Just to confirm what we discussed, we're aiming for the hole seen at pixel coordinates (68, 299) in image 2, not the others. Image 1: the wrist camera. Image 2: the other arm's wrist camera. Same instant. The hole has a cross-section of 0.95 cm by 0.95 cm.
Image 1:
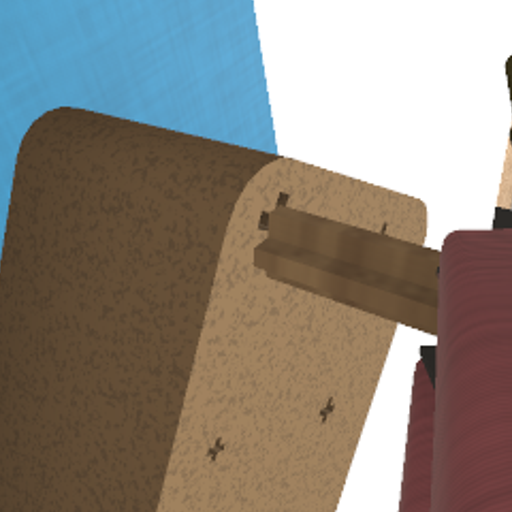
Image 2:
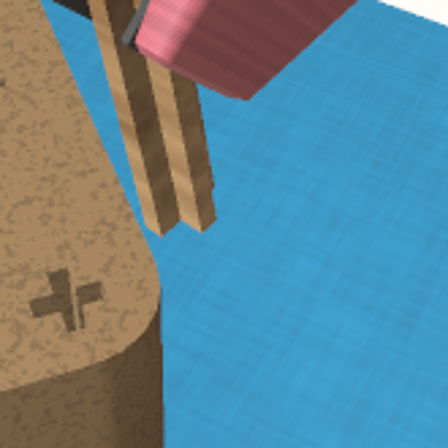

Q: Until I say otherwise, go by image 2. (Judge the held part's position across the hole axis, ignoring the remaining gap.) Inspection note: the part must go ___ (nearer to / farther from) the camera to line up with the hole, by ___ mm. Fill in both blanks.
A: Nearer to, 5.2 mm
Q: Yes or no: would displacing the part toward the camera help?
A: Yes
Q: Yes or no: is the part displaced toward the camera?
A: No
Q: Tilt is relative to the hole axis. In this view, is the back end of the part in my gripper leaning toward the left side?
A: Yes
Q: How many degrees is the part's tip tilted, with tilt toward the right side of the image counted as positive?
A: 8°
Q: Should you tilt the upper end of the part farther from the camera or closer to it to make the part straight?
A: farther
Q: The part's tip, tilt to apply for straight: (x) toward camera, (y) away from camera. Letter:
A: x
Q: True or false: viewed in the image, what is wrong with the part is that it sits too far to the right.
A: True
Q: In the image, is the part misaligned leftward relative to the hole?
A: No
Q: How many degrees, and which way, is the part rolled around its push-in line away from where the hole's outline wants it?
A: 26° counterclockwise.
